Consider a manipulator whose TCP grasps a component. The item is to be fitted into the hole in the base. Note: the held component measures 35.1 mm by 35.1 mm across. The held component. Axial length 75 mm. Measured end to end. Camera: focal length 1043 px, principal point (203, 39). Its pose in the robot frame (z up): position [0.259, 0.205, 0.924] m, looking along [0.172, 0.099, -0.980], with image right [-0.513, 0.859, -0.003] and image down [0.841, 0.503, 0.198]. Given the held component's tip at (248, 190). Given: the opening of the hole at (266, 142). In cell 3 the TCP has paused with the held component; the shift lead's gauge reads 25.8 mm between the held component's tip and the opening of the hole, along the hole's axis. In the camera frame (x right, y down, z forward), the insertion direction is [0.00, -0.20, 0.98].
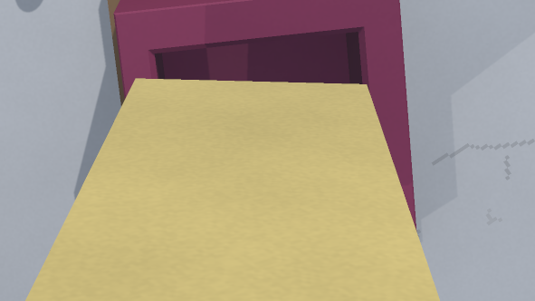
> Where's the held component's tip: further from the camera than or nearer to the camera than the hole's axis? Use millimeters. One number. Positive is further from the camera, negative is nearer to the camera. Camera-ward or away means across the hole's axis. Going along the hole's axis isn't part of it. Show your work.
Tip at (248, 190), hole at (266, 142)
Gap along the axis ≈ 25.8 mm
Pushed straight in, it lands at (242, 141)
Its miss has a component of 4.1 px nearer to the camera
Scale that way ≈ 5.35 px/mm
Offset = 4.1 / 5.35 = 0.8 mm
So: -0.8
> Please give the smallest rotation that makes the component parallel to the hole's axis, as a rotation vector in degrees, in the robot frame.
[-2, -3, 0]
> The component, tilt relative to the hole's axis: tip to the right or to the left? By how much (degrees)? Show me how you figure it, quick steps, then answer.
Tip at (248, 190)
30 mm back along its center line: (243, 275)
If it were straight, that would be at (257, 270)
The difference has a component of 14.9 px to the left
At about 7.85 px/mm, that's 14.9 / 7.85 = 1.9 mm
Its rear end leans asin(1.9 / 30) = 4° that way, so its tip points to the right
So: Right, 4 deg
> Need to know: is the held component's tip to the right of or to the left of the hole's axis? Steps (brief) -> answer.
Tip at (248, 190), hole at (266, 142)
Gap along the axis ≈ 25.8 mm
Pushed straight in, it lands at (242, 141)
Its miss has a component of 23.5 px to the left
Scale that way ≈ 5.57 px/mm
Offset = 23.5 / 5.57 = 4.2 mm
So: Left
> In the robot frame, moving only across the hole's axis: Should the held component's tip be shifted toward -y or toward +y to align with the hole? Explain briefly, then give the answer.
Move to the right ≈ 4.2 mm, along [-0.64, 0.77, 0.00]
Move further from the camera ≈ 0.8 mm, along [0.77, 0.64, 0.00]
y: 4.2 × 0.77 + 0.8 × 0.64 = 3.7 mm
So: +y
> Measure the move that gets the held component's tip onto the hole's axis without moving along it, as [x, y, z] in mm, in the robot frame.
[-2.1, 3.7, 0.0]
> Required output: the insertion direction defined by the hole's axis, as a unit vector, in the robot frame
[0.00, 0.00, -1.00]
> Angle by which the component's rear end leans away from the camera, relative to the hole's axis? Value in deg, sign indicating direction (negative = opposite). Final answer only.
1
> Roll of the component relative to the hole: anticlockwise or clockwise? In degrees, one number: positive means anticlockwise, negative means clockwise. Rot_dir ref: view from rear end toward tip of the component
-7
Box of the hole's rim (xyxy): [154, 32, 374, 247]
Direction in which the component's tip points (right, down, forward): [0.06, -0.22, 0.97]
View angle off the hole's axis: 17 deg
